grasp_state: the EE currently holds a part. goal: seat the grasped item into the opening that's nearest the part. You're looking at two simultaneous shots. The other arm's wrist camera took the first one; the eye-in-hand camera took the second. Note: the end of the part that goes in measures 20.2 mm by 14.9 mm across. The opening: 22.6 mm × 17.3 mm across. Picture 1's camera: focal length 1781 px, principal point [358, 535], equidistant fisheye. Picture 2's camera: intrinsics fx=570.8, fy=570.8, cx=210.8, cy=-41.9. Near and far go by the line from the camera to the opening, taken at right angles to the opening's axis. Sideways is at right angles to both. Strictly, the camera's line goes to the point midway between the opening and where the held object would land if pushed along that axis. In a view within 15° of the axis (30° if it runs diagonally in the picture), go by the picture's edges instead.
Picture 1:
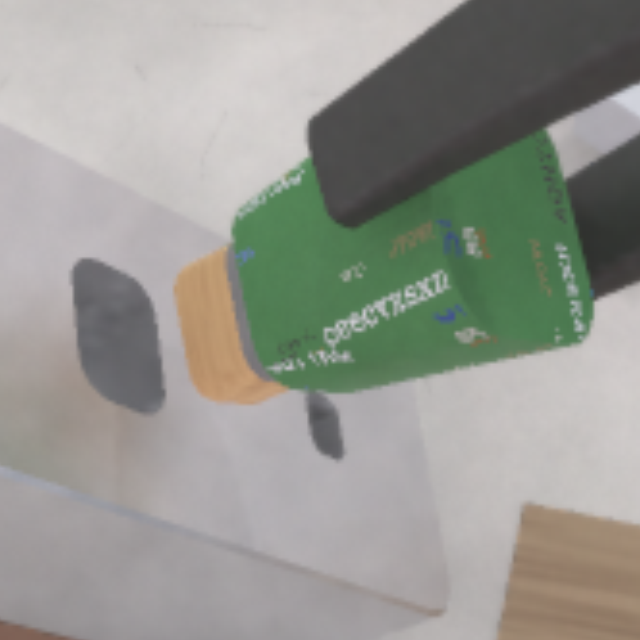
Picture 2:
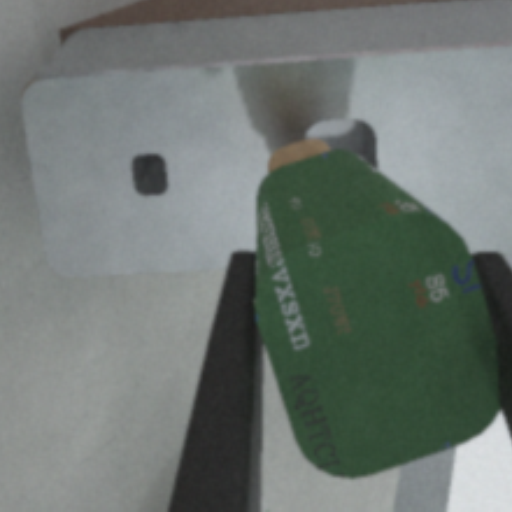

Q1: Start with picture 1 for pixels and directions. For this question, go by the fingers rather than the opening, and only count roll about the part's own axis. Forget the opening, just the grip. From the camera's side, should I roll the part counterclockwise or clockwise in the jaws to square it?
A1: clockwise
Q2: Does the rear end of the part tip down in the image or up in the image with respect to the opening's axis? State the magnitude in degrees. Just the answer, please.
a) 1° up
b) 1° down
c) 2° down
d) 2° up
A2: c
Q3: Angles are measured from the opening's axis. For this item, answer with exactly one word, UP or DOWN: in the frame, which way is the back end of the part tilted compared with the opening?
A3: DOWN
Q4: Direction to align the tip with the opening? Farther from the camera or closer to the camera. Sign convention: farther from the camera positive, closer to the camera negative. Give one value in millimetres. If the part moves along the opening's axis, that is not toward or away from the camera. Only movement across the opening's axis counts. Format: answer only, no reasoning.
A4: -7.2
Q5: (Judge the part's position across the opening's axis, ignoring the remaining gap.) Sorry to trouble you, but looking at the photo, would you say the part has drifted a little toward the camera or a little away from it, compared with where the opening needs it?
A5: away
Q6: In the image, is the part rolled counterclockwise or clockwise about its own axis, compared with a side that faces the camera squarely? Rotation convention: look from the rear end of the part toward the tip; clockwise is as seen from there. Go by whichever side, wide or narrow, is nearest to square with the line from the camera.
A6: Clockwise
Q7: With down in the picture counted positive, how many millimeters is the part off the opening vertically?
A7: 6.7 mm
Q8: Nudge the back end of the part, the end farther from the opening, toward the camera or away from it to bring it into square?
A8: Away from it
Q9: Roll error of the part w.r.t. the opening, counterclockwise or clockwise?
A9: Counterclockwise
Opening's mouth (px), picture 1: [118, 335]
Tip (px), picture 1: [217, 336]
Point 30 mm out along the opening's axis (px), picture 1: [285, 244]
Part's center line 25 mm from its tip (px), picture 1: [350, 276]
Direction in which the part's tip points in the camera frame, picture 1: [-0.75, 0.25, 0.62]
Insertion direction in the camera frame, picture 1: [-0.79, 0.34, 0.51]
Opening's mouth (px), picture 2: [341, 163]
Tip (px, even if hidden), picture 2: [306, 183]
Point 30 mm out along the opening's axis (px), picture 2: [371, 246]
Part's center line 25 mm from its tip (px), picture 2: [334, 244]
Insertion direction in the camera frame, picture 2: [0.04, -0.18, 0.98]
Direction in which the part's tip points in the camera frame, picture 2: [-0.04, -0.06, 1.00]
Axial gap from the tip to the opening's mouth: 9.6 mm
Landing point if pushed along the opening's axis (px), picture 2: [301, 160]
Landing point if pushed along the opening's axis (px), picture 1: [166, 363]
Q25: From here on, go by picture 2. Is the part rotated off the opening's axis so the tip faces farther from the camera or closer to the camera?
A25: Farther
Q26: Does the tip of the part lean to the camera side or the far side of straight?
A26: It leans to the far side, by 6°.
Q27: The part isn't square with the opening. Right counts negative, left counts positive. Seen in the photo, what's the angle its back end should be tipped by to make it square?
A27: 7°
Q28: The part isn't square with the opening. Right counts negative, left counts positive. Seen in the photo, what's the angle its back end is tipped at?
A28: -7°
